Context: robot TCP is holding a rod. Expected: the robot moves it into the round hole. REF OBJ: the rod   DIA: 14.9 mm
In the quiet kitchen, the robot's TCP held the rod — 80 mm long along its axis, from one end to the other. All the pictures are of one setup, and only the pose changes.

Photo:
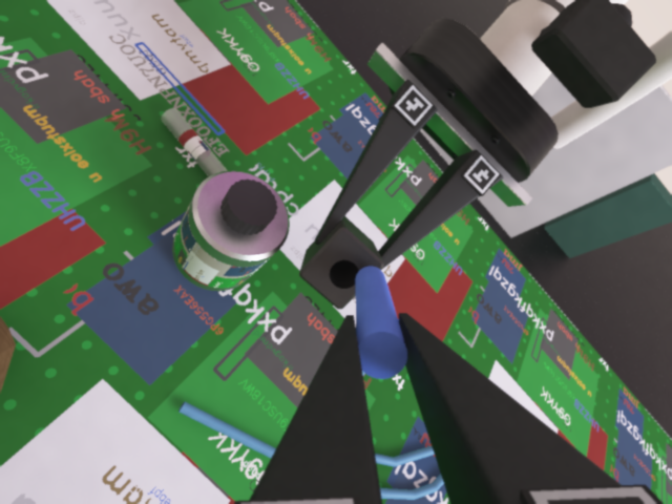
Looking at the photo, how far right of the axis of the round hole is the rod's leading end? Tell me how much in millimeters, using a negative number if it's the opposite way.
+12.1
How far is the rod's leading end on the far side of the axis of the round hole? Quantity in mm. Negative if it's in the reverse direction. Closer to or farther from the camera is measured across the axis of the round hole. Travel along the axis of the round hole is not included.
+4.9
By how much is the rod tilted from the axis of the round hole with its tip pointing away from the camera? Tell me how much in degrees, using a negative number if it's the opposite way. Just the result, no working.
+3
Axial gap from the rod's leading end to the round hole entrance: 3.5 mm

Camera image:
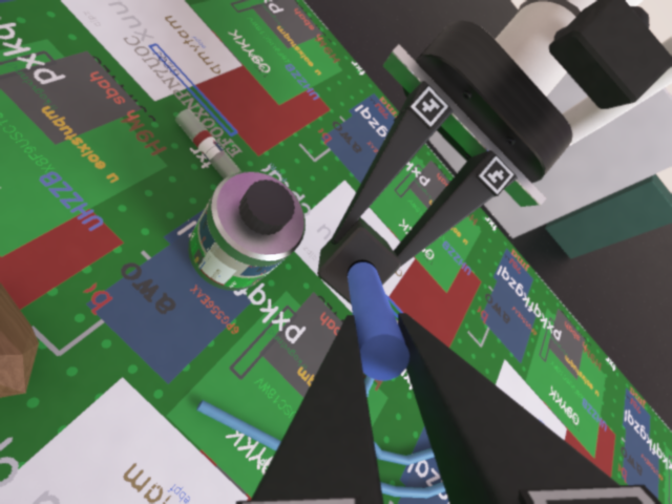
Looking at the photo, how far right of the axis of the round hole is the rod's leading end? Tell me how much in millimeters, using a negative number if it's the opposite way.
0.0
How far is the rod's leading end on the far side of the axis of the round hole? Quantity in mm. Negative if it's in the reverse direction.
0.0
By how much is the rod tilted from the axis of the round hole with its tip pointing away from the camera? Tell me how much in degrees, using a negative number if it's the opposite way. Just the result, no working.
0
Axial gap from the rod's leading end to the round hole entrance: 5.2 mm

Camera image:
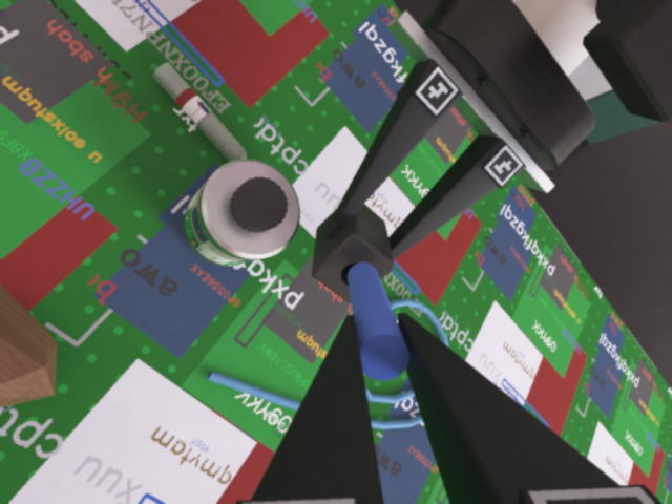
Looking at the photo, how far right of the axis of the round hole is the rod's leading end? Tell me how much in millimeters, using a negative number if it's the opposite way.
+3.7
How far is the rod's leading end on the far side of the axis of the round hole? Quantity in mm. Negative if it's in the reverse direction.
-4.0
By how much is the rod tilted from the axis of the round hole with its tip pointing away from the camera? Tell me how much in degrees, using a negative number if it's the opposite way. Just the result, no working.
+18
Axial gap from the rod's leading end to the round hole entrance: 7.4 mm

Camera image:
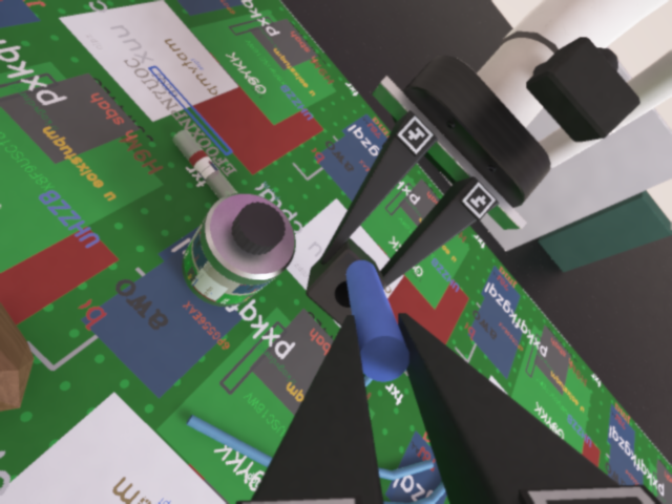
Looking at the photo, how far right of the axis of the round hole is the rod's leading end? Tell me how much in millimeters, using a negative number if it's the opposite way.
+8.4
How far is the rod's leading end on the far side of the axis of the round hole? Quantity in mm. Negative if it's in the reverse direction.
-12.1
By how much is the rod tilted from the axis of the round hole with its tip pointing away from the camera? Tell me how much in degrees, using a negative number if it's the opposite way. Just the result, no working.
-2
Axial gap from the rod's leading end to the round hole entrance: 10.9 mm

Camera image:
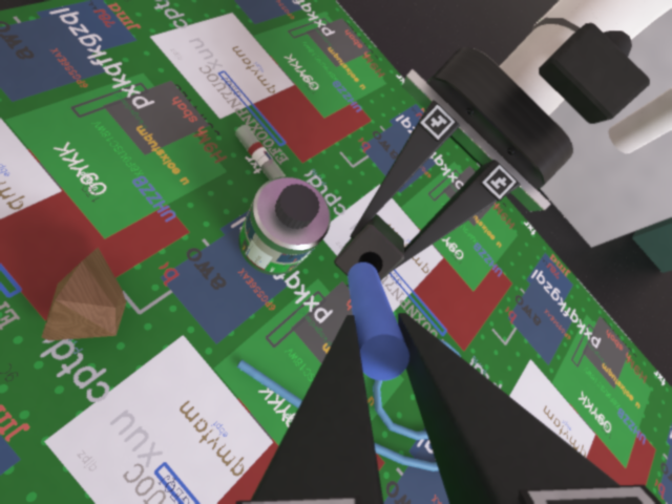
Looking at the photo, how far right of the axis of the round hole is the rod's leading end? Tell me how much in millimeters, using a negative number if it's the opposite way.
-0.3
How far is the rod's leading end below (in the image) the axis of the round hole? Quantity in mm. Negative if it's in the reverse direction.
-4.8
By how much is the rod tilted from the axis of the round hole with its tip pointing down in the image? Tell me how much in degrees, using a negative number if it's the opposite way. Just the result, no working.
0
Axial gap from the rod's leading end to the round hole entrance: 44.0 mm

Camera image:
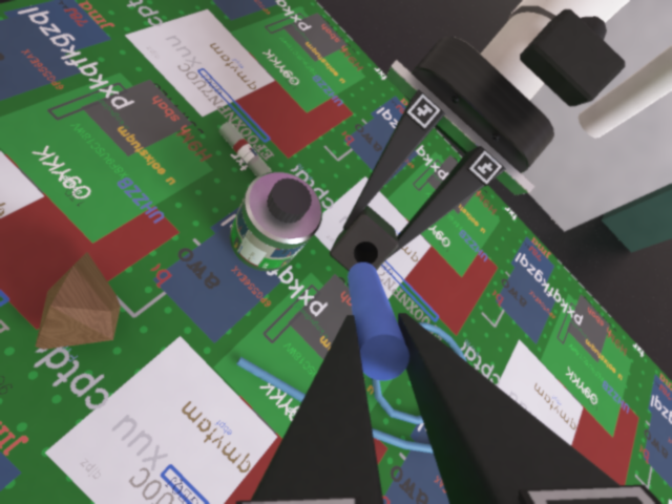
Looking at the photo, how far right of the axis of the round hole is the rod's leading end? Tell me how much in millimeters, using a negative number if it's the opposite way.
0.0
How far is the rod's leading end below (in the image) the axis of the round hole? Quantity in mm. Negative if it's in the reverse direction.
0.0
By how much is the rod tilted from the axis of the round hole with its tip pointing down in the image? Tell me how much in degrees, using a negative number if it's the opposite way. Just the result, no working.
0
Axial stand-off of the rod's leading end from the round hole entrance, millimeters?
Can't tell exactly when looking along the axis: roughly 34 to 59 mm. A look from the side would settle it.

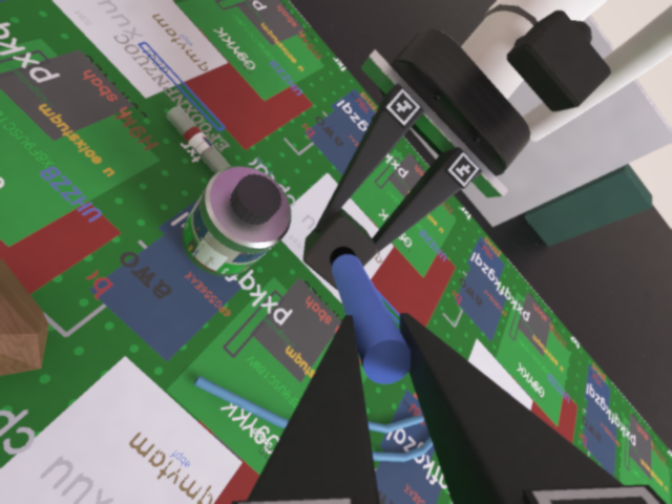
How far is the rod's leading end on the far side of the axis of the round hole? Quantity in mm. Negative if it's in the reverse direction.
-3.3
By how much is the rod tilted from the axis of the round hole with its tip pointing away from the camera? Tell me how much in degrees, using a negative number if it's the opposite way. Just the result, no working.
-4
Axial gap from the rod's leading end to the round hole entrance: 29.0 mm
